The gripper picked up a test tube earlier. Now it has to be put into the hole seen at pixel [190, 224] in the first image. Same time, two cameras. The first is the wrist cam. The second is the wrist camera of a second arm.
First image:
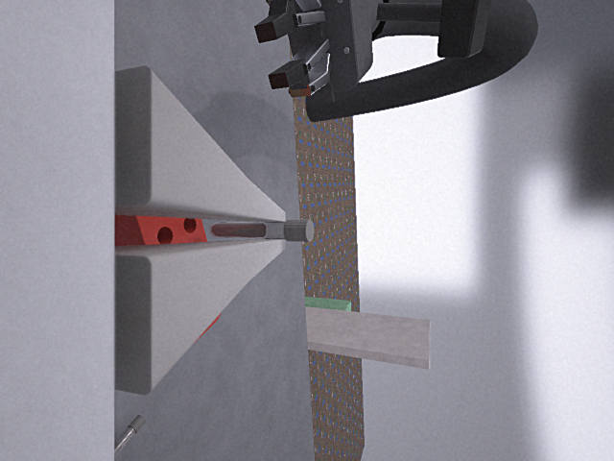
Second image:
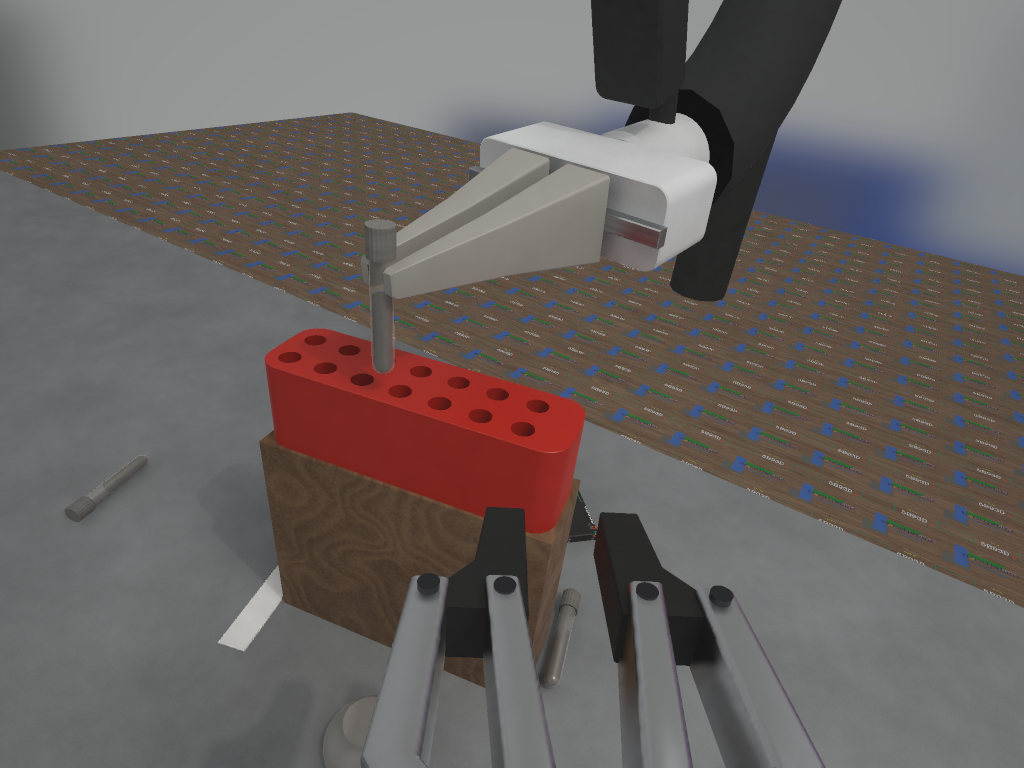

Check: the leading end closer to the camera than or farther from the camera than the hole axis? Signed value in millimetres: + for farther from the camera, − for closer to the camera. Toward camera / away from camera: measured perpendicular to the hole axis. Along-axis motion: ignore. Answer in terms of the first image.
6
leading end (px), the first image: (211, 229)
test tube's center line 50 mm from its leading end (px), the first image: (292, 230)
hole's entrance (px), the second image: (400, 391)
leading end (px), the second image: (383, 372)
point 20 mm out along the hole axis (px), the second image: (400, 348)
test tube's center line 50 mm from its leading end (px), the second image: (380, 250)
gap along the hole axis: 10 mm
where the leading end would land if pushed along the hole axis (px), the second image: (383, 393)
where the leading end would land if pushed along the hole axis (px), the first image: (198, 229)
